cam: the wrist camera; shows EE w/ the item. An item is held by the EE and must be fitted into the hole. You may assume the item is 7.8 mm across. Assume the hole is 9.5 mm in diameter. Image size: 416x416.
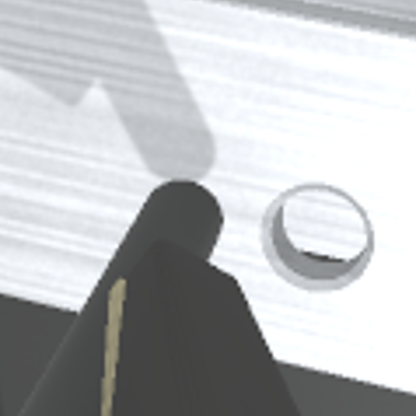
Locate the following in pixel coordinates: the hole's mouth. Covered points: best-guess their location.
[316, 238]
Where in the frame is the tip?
[182, 218]
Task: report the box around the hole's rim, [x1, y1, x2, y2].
[269, 192, 364, 283]
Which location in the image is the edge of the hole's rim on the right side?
[364, 243]
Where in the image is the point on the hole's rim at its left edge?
[269, 233]
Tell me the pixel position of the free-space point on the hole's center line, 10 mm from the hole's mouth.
[296, 272]
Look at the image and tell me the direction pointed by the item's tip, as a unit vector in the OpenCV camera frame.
[0.23, -0.32, 0.92]
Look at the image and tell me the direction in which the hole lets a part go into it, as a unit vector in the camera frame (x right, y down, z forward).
[0.32, -0.29, 0.90]
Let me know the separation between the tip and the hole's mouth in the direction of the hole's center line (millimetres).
9.0 mm
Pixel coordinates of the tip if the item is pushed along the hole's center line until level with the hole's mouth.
[206, 190]
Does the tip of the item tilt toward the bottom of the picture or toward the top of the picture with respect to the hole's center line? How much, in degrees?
up, 1 degree
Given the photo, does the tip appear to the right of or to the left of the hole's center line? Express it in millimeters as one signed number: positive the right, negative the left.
-11.3
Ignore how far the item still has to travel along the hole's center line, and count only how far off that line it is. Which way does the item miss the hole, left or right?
left
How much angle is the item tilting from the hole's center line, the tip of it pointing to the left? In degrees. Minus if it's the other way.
5
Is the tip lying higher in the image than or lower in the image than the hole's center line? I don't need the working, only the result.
higher
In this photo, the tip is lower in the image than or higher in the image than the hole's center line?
higher
